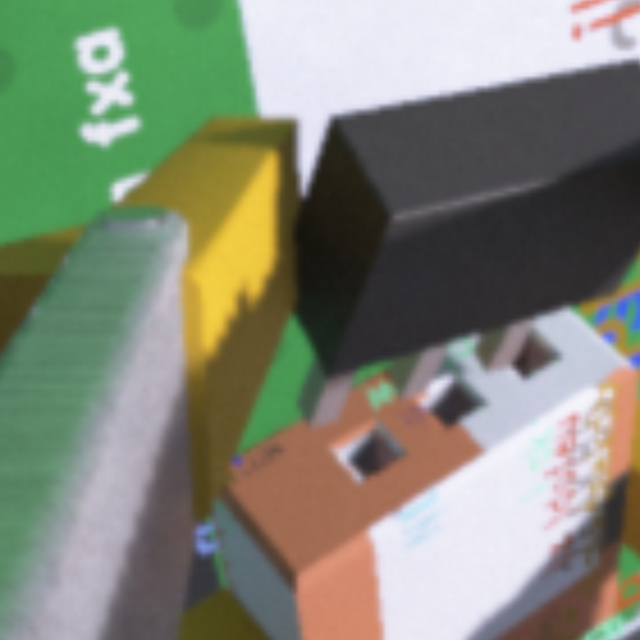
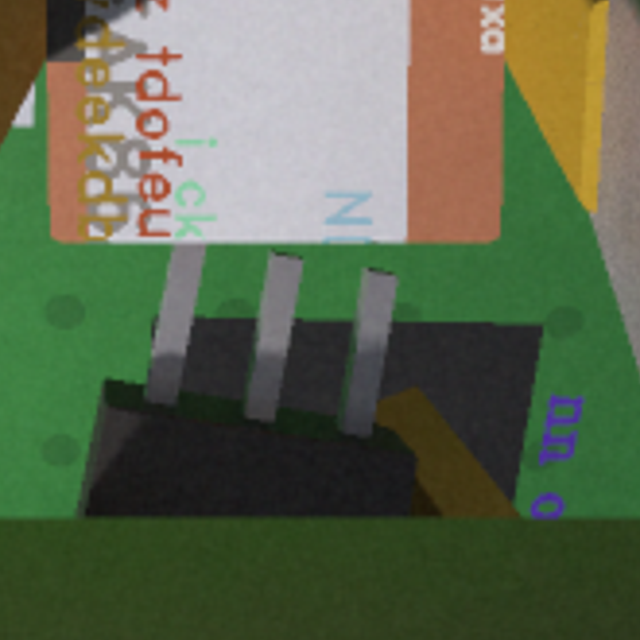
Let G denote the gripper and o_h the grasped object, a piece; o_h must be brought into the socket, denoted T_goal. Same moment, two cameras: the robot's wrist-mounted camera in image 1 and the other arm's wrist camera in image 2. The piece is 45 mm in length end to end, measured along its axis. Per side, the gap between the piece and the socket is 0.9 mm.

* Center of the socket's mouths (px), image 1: [449, 400]
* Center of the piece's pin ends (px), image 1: [407, 384]
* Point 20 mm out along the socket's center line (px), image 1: [446, 289]
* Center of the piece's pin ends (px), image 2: [287, 255]
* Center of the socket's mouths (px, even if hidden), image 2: [245, 215]
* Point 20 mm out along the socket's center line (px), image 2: [245, 374]
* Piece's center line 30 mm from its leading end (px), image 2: [239, 510]
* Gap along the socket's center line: 6 mm
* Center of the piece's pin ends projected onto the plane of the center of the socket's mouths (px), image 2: [287, 211]
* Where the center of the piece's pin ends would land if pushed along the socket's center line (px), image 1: [408, 412]
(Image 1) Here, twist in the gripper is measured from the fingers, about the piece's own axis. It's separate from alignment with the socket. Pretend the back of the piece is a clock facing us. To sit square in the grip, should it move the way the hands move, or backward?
It should move the way the hands move, 29°.
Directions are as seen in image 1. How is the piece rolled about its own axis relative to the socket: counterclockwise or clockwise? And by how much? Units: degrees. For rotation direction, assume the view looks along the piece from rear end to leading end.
Clockwise, 8°
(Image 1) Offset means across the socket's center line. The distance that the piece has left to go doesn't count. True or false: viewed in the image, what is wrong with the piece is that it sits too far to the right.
False
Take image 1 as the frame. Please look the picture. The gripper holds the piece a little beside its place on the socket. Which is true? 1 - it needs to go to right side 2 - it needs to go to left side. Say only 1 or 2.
1
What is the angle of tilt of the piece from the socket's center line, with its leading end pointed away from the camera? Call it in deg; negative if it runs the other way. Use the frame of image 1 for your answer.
+6
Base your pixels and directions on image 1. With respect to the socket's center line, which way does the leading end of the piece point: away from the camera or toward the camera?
Away
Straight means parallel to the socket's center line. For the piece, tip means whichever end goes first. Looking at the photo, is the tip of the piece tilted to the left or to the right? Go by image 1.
To the left.
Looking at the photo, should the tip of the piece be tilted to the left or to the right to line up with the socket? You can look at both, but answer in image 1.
To the right.
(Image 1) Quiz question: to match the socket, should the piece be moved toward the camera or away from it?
Away from it
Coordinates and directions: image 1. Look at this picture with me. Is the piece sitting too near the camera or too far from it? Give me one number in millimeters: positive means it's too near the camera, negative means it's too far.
+2 mm
